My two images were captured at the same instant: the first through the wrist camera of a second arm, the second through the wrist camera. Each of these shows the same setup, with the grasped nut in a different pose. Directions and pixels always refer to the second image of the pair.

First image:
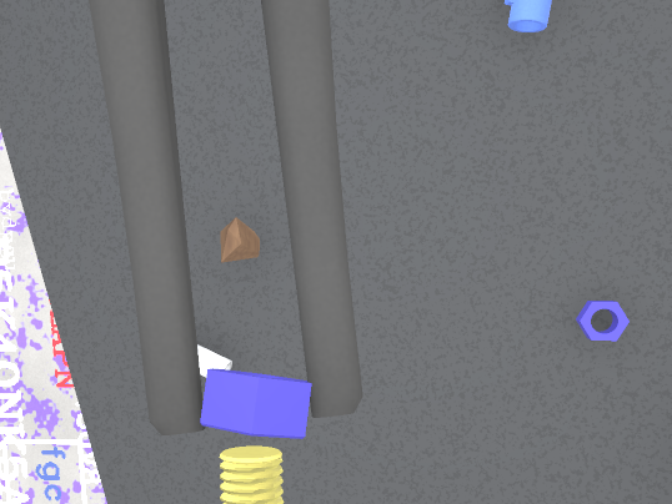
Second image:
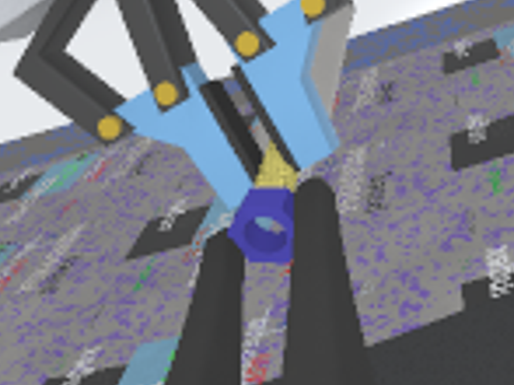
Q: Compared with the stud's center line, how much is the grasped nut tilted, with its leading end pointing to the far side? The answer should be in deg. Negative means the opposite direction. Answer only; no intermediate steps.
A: -9

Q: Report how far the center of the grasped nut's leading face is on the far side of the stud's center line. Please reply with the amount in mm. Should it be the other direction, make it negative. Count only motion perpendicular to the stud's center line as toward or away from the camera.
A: 1.5

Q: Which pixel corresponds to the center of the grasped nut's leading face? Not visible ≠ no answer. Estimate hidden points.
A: (273, 214)

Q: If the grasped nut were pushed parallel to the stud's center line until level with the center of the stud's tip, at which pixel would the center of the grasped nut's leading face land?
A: (275, 208)

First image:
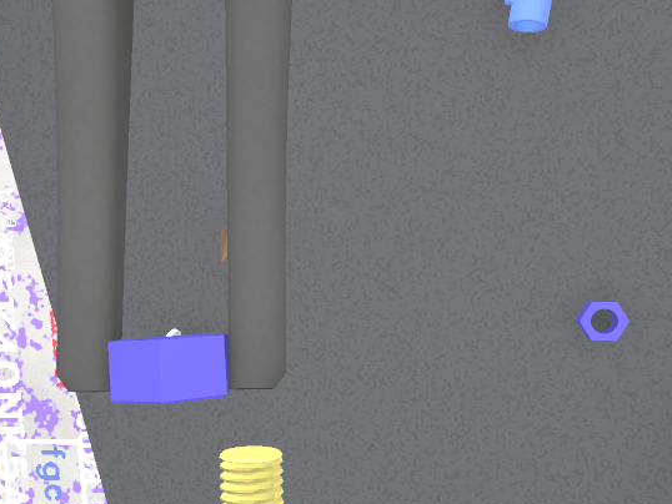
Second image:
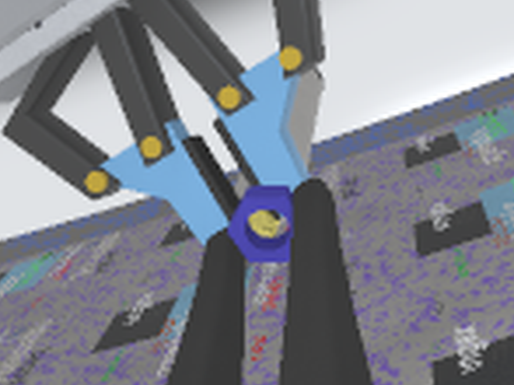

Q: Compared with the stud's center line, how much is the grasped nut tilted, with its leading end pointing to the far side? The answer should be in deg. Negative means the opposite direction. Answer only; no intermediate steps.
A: 2

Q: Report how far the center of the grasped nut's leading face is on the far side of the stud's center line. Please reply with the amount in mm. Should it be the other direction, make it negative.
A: -9.9

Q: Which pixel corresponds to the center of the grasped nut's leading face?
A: (269, 217)

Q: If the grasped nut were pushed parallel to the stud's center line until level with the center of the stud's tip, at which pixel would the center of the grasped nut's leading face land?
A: (273, 202)

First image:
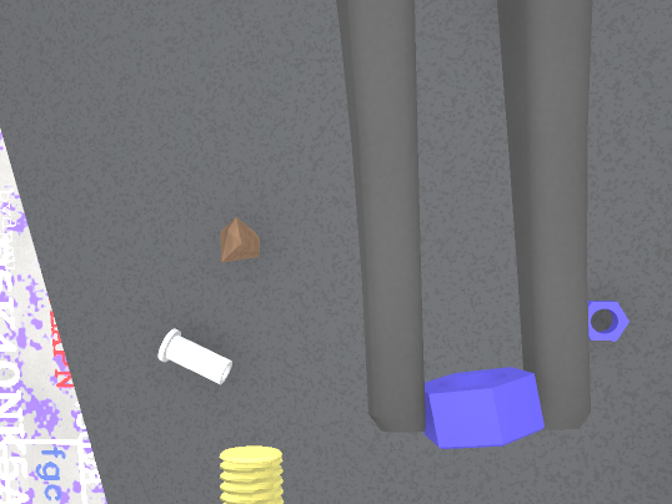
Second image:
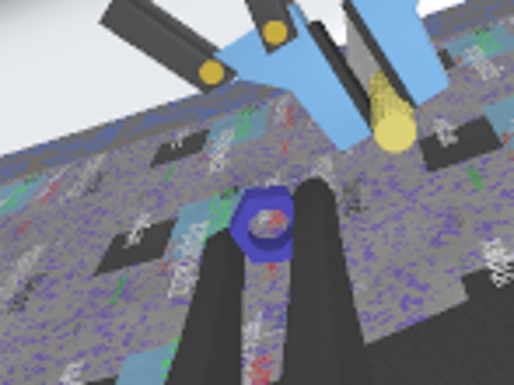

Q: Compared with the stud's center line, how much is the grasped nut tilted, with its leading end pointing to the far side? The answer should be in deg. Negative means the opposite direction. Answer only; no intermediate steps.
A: 7

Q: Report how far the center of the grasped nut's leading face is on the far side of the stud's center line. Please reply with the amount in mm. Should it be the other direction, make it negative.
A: 16.0

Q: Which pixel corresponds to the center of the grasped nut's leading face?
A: (267, 218)

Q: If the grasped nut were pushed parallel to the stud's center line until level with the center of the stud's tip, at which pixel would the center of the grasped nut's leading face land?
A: (268, 214)

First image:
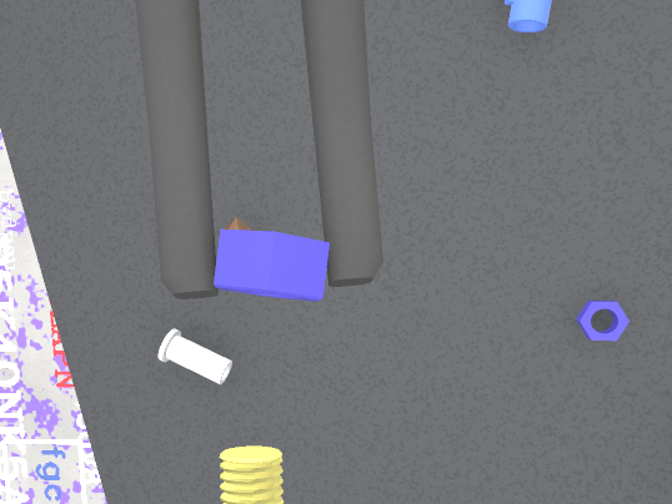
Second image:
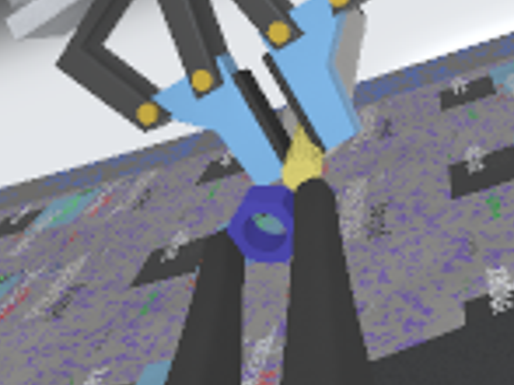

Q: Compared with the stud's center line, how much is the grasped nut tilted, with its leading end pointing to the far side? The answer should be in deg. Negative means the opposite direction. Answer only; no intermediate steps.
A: -6

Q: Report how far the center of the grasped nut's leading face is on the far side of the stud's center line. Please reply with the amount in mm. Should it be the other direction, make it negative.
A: 0.9

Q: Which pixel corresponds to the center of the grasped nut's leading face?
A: (273, 214)

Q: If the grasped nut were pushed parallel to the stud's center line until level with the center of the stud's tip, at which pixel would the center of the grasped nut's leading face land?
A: (286, 175)

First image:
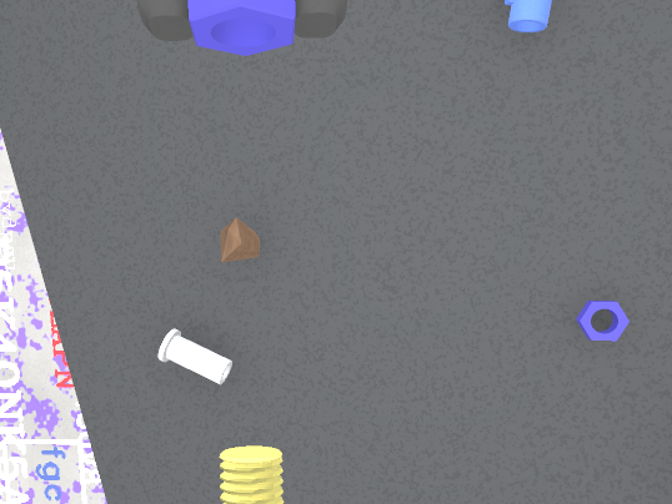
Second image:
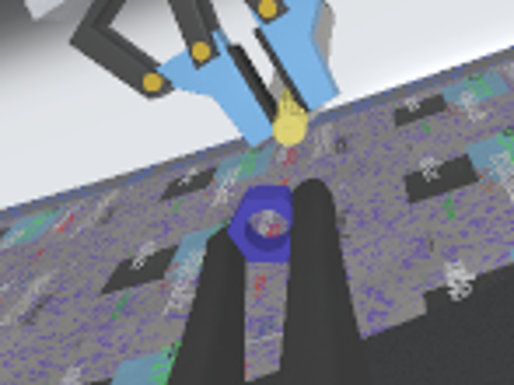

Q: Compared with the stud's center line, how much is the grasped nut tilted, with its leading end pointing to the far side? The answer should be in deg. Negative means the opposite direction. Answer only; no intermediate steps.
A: 0

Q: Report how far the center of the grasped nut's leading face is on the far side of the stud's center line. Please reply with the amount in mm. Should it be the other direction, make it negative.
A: 0.0

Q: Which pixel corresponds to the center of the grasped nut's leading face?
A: (270, 216)

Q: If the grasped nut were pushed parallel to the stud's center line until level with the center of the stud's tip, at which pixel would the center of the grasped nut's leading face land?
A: (288, 130)

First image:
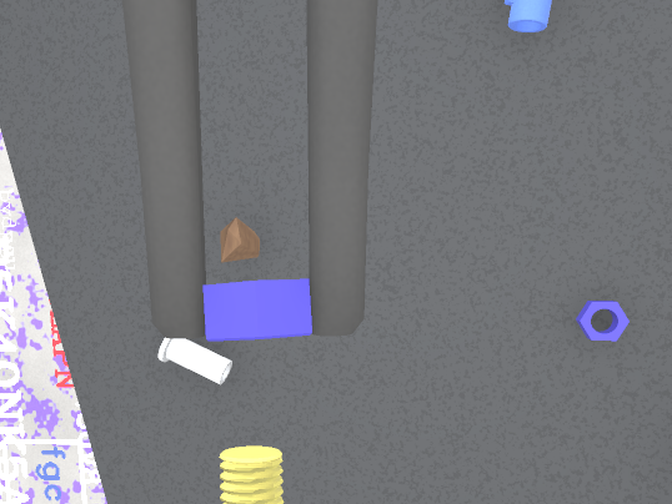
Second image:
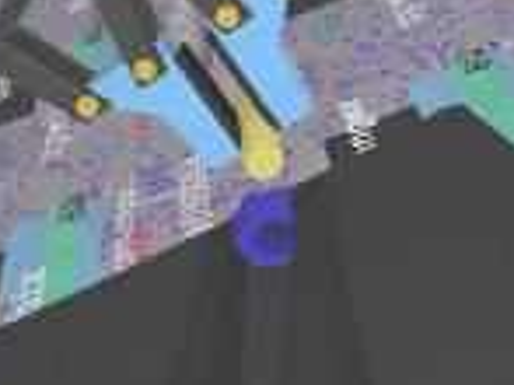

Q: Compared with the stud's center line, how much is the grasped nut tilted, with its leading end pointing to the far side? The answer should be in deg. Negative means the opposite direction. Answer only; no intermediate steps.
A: 1

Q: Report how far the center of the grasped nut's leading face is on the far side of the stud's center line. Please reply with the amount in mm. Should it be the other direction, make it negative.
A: 1.7

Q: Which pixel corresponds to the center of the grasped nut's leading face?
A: (269, 216)

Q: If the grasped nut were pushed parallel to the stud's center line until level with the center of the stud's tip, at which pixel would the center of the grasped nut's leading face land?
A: (261, 172)
